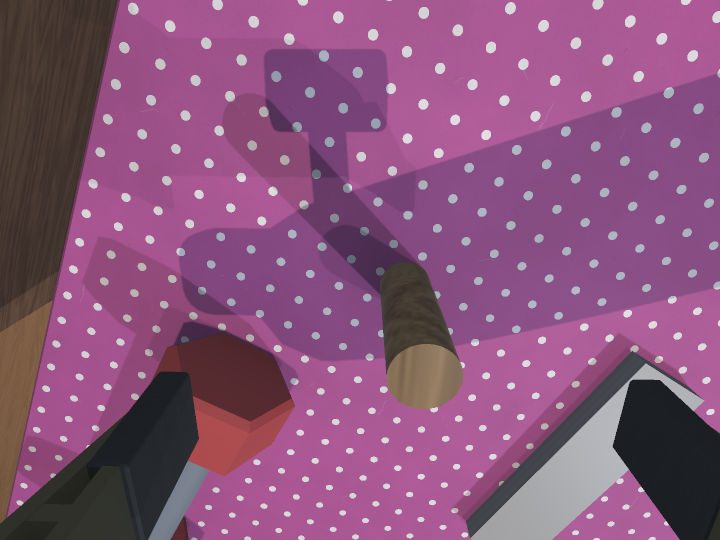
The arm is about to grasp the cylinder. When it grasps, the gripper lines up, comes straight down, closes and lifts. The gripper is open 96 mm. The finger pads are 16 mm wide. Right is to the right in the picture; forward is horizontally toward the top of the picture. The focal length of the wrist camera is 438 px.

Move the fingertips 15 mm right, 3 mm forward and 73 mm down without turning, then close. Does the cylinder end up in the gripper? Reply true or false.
false
